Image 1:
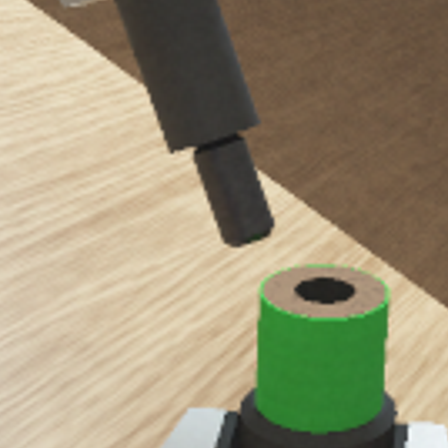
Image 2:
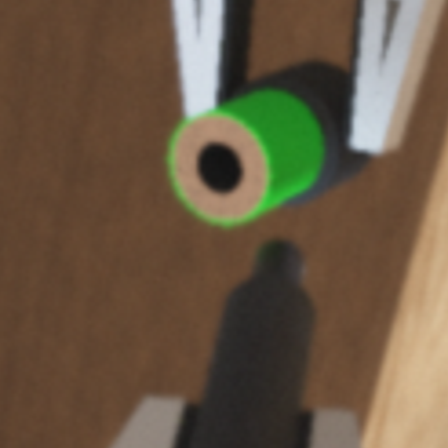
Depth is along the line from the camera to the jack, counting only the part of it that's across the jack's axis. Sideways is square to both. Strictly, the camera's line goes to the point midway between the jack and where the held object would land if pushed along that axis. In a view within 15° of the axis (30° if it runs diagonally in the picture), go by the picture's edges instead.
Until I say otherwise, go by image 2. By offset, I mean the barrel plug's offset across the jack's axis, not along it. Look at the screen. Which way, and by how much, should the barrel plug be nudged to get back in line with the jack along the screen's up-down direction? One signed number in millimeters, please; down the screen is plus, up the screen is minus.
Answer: -11.5 mm
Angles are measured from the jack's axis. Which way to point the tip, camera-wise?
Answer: Toward the camera.
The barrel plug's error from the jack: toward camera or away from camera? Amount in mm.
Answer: Toward camera, 2.4 mm.
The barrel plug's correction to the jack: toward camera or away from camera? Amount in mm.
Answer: Away from camera, 2.4 mm.
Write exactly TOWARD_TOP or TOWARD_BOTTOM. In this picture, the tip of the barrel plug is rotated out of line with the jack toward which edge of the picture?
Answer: TOWARD_TOP
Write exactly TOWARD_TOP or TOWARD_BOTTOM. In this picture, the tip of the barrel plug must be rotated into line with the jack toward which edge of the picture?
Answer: TOWARD_BOTTOM
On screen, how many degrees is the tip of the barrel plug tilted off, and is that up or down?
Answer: 23°, up
